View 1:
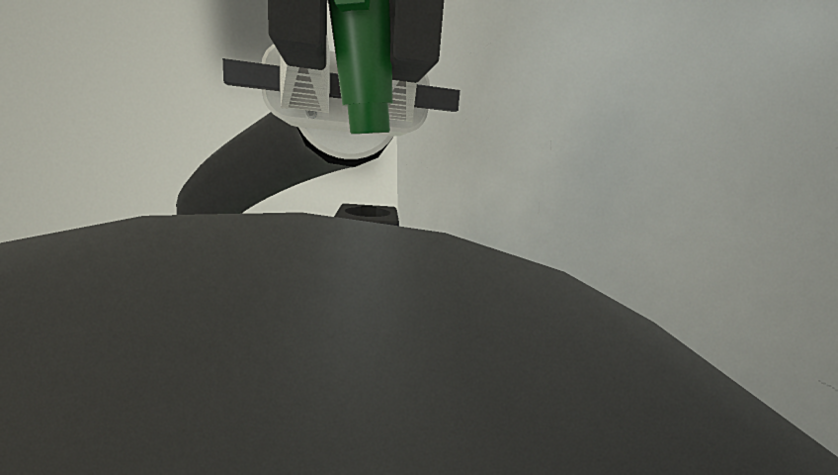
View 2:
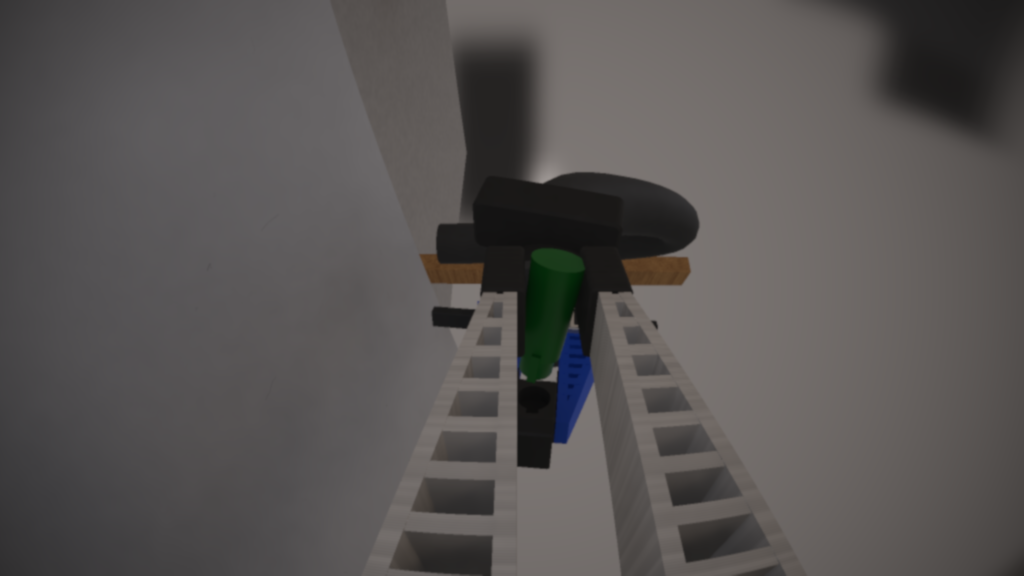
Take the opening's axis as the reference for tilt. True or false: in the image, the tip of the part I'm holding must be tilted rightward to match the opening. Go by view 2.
True
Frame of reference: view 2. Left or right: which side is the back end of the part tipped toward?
Right
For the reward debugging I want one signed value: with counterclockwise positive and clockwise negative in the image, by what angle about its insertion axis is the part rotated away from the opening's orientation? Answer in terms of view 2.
-9°
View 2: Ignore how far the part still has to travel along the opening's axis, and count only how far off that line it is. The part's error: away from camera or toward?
Toward the camera.
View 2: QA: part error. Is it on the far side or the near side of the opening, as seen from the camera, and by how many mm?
Near side, 5.8 mm
